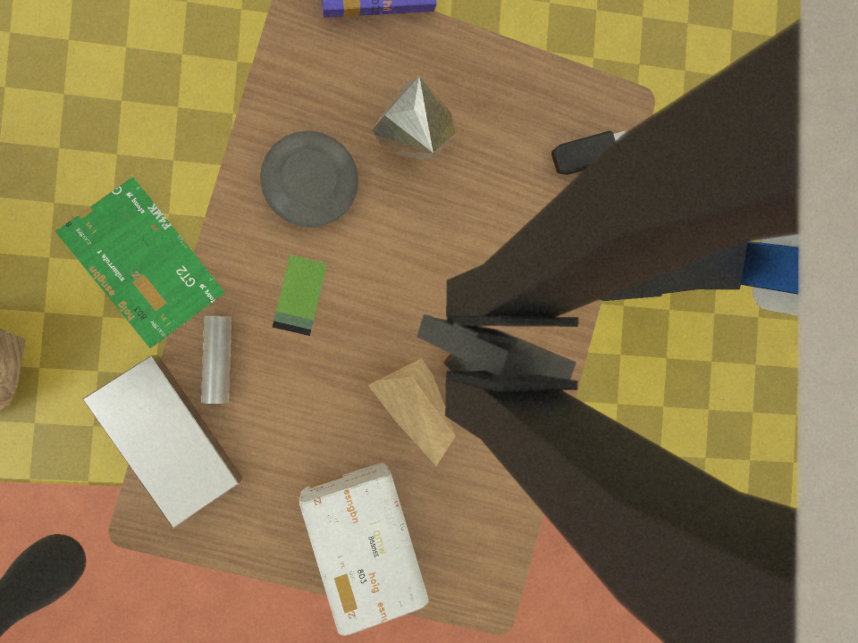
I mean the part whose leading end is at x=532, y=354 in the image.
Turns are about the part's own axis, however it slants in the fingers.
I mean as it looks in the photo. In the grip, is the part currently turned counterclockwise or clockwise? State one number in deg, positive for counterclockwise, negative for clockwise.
-17.1

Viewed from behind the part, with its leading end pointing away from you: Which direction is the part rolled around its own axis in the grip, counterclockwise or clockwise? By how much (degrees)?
17.1 degrees clockwise
